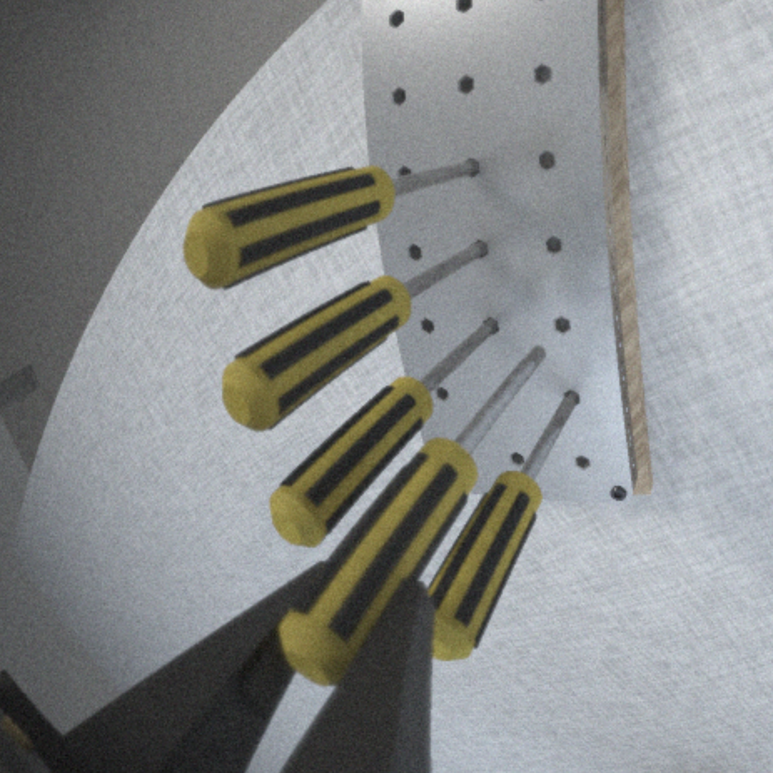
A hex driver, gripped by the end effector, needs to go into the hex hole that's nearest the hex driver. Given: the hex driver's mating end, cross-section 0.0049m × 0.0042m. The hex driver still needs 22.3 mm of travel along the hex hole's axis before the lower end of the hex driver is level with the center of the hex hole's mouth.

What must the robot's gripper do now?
It's lined up and straight, so push it straight in.

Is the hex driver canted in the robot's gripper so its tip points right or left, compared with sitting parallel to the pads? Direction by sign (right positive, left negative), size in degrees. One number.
0.0
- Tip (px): (539, 352)
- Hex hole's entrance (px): (561, 325)
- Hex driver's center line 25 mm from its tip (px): (508, 389)
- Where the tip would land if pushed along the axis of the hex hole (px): (561, 325)
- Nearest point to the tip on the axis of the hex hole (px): (539, 352)
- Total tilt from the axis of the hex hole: 0.1°
